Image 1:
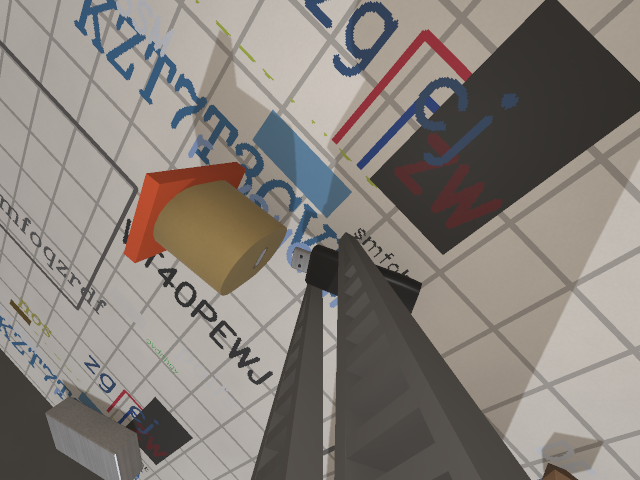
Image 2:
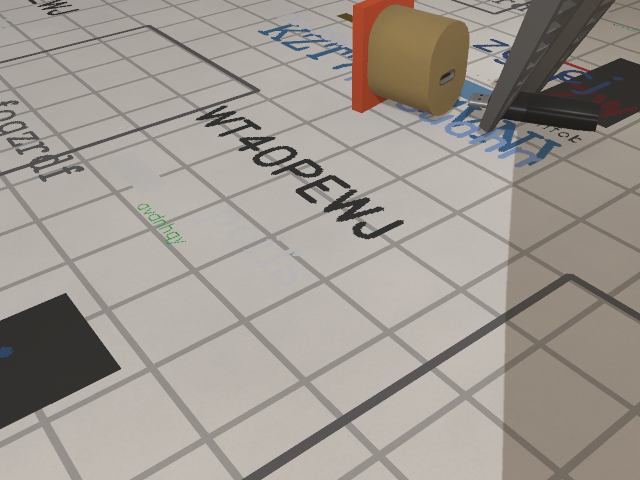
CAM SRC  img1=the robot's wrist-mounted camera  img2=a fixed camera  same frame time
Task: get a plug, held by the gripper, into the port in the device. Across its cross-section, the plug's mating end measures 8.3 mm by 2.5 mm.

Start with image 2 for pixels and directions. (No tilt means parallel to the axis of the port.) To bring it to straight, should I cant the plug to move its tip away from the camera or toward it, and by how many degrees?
Tip away from the camera, 17.5°
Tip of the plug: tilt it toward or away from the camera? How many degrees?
Away, 17.5°
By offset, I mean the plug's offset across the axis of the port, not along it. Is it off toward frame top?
No
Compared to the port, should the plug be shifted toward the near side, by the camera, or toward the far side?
Toward the near side, 7.0 mm.
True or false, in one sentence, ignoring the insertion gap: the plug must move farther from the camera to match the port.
False, it must not move farther from the camera.
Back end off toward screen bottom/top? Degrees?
Toward screen top, 9.4°
